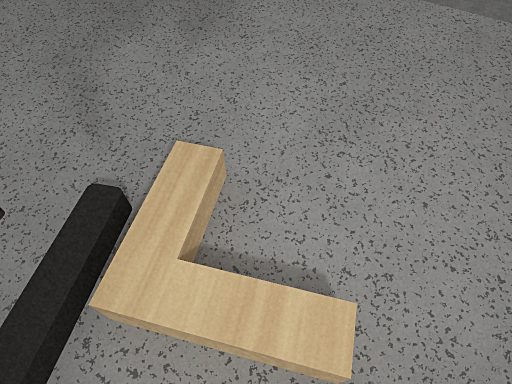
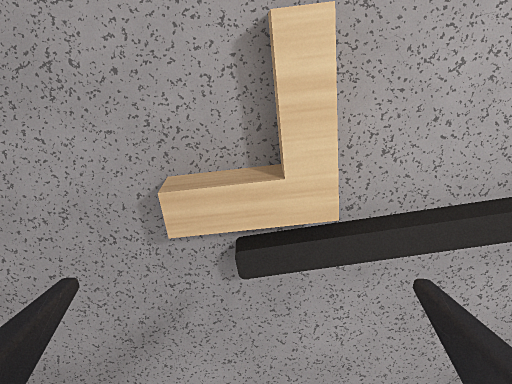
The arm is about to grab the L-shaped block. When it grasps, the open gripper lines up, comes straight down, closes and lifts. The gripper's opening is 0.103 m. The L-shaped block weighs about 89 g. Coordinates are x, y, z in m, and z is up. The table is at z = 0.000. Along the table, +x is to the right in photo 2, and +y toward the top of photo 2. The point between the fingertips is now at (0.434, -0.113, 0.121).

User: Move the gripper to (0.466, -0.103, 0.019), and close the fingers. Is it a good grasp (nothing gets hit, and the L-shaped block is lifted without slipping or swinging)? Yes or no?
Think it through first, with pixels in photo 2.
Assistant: Open fingertips: (213, 152) and (394, 154)
Their height above the table: 0.019 m
Way in: clear.
The fingers overlap it by 0.008 m from their tips.
Width at the pads: 0.030 m
Once gripped, the pads press on it about 5° from head-on.
Weight: about 89 g
Center of mass: (273, 154), 0.020 m horizontally from the middle of where it's gripped
The pads can hold that.
Answer: Yes
